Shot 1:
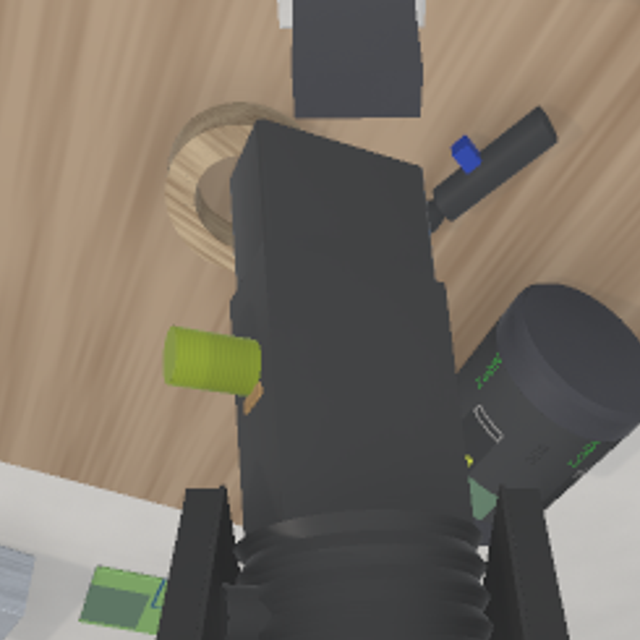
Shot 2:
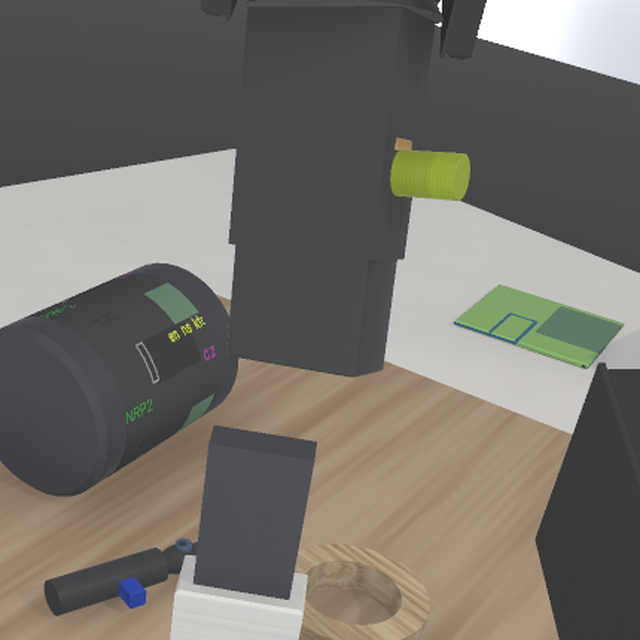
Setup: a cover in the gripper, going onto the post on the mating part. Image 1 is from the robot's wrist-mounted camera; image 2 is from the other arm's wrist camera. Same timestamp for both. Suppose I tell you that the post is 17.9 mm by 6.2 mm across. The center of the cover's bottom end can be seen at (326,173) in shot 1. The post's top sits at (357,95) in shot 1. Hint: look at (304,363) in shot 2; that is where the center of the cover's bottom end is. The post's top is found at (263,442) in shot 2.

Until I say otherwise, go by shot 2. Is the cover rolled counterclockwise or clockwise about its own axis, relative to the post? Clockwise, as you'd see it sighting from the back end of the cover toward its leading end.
Clockwise
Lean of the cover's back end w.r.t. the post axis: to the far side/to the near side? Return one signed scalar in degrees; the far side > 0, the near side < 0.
18
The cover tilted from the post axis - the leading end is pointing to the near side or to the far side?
Near side
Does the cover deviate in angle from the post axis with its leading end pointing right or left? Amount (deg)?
3 degrees right
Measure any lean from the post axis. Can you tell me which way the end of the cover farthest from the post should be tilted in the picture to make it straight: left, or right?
Right
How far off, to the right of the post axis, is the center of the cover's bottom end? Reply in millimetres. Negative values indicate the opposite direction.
5
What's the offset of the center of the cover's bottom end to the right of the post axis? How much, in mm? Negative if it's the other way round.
5
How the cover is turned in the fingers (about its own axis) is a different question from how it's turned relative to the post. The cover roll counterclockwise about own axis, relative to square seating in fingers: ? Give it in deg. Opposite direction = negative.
-26
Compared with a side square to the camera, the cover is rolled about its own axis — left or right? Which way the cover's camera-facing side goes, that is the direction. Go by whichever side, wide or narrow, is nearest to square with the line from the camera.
Left
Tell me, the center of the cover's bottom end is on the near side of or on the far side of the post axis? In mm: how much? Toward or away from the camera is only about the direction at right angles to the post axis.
2 mm to the far side
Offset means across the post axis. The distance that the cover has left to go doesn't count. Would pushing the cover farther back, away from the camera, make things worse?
Yes
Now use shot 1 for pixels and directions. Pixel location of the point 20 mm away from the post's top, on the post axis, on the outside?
(362,183)
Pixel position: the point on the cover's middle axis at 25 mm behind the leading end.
(342,345)
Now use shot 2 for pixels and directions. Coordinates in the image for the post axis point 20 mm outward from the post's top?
(279,334)
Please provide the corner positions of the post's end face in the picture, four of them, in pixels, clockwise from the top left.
(214,425), (317,441), (314,460), (208,443)
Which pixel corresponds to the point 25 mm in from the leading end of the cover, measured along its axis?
(321,202)
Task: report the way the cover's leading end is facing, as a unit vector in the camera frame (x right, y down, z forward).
[-0.08, 0.95, 0.31]
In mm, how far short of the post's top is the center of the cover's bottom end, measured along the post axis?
15 mm
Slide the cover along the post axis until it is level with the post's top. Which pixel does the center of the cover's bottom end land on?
(291,441)
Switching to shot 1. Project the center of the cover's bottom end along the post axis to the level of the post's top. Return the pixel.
(325,109)
